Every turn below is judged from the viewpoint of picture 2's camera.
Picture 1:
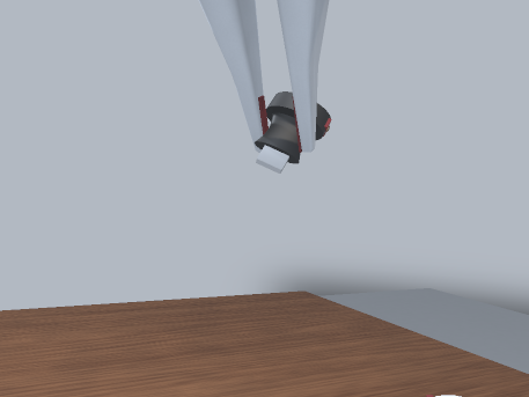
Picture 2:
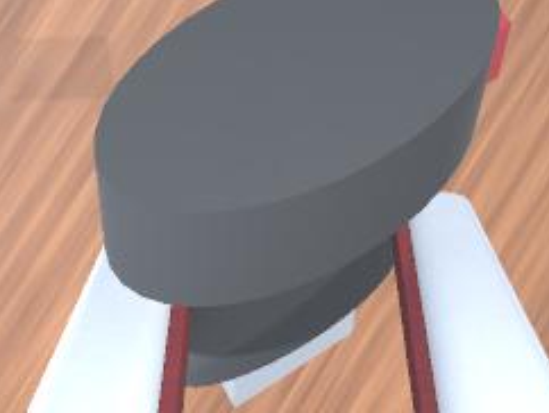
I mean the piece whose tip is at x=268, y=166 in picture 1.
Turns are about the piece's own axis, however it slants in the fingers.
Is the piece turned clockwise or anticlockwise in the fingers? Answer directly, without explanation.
Anticlockwise

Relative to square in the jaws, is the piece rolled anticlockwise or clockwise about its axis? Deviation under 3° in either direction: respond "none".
Anticlockwise
